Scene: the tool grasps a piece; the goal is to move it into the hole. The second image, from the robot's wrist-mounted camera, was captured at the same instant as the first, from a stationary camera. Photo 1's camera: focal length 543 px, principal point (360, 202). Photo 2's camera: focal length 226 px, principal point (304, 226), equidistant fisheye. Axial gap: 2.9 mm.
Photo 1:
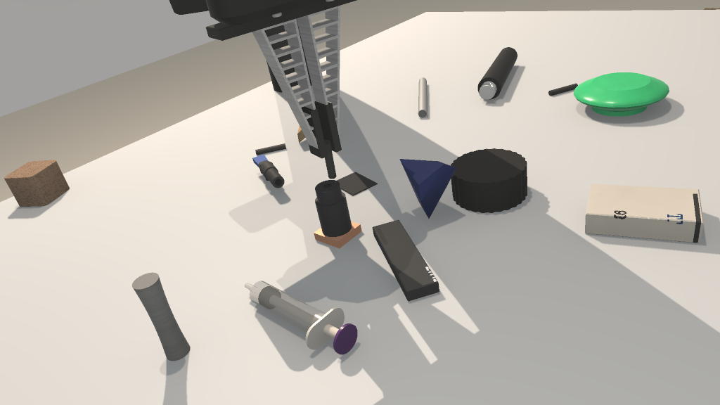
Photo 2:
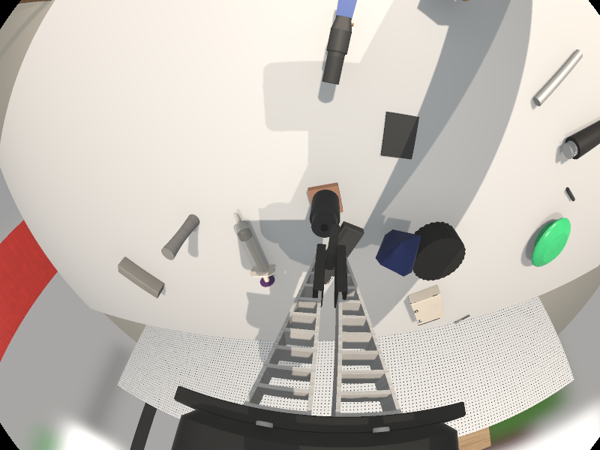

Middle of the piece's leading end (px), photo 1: (332, 176)
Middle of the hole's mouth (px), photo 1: (327, 185)
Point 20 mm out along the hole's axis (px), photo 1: (321, 158)
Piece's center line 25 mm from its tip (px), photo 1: (326, 147)
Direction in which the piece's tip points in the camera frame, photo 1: [0.10, 0.70, 0.71]
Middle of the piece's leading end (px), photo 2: (335, 226)
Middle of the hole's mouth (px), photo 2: (324, 227)
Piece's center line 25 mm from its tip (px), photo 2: (330, 261)
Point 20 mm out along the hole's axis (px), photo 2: (323, 248)
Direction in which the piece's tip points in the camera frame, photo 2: [0.20, -0.76, 0.61]
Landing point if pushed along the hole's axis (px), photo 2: (335, 224)
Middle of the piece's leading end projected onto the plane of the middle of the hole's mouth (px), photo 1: (333, 180)
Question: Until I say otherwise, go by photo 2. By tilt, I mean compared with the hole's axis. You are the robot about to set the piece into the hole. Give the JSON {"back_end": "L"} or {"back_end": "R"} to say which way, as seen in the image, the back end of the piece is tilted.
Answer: {"back_end": "L"}
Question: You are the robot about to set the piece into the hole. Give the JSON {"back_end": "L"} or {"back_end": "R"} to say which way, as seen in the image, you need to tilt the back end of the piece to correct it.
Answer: {"back_end": "R"}
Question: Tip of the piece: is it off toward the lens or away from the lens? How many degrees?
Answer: Toward the lens, 15°
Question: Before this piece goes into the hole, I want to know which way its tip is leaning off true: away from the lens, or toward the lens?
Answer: Toward the lens
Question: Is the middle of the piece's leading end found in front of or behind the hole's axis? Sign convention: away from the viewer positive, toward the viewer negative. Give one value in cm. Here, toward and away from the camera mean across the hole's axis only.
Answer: -0.3
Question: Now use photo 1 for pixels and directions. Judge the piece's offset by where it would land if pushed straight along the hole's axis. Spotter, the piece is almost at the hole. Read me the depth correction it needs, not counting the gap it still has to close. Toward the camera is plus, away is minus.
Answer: +6 mm
